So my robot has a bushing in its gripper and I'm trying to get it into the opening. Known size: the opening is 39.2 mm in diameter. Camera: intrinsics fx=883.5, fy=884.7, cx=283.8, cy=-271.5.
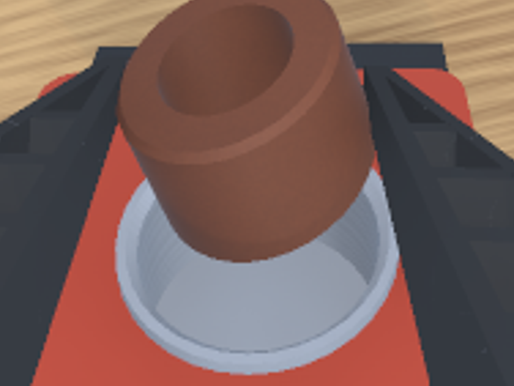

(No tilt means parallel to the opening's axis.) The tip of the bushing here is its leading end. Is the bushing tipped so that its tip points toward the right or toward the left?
Its tip points toward the right.
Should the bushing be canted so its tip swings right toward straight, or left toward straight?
Left
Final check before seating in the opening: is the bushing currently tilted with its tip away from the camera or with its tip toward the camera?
It is tilted with its tip 5° away from the camera.
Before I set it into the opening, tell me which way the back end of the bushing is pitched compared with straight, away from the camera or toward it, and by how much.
Toward the camera by 5°
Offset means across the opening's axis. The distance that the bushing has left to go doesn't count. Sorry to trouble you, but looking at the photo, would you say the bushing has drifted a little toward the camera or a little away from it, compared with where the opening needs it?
away
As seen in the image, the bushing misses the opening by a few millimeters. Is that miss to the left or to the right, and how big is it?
To the right, 2.4 mm
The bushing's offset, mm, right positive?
2.4 mm
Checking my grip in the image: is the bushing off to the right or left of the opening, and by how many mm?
Right, 2.4 mm
